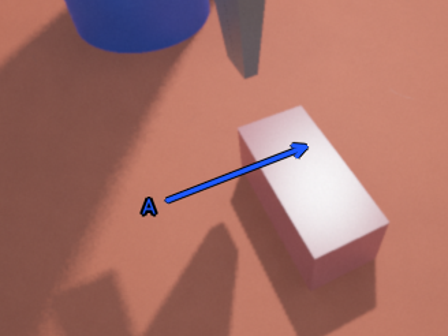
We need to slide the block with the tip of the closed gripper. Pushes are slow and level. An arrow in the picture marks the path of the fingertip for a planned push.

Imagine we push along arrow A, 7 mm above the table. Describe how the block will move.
It slides, and turns clockwise by about 45° (seen from above).
